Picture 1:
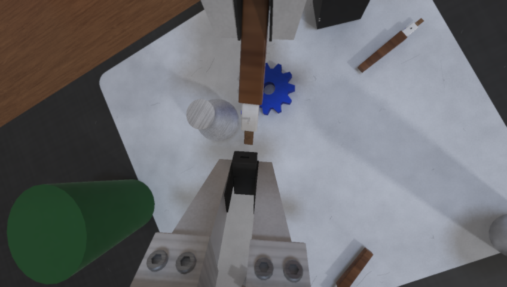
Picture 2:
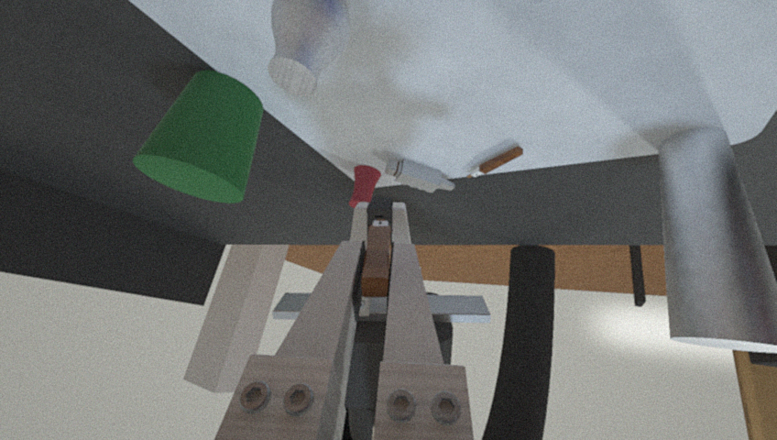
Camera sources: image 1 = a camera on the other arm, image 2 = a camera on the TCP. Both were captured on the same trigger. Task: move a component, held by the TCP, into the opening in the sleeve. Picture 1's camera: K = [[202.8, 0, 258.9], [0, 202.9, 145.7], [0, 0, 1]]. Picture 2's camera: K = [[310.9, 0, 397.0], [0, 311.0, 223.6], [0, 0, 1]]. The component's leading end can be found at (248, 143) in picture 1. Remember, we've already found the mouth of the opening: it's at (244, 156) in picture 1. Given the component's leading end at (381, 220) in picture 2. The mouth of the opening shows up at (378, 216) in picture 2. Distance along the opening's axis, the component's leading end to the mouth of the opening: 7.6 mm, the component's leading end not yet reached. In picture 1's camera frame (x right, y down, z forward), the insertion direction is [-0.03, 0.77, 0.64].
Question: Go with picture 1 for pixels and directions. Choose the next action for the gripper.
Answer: Tilt the component's rear end 3° left and 3° towards the camera, pivoting on its tip. Shift the component 1.7 mm left. Then guide it straight in.

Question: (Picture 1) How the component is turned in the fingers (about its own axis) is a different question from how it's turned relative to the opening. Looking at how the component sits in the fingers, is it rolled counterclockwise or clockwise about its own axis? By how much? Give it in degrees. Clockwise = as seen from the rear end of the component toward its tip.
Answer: Can't tell exactly from this view: somewhere between 26° clockwise and 4° counterclockwise. I'd look again from closer, or from another side.
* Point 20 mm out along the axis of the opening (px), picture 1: (244, 120)
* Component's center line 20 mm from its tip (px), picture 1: (250, 102)
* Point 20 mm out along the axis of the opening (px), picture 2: (375, 230)
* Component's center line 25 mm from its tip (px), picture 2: (379, 237)
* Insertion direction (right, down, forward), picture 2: [0.02, -0.33, 0.94]
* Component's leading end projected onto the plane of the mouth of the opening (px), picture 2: (382, 215)
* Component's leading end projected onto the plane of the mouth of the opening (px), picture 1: (248, 156)

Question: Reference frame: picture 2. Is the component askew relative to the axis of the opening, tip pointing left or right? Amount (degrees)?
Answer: 2° left

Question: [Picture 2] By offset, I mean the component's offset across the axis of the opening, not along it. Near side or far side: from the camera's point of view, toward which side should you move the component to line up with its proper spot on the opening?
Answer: Far side

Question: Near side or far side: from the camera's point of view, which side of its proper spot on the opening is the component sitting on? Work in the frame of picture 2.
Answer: Near side
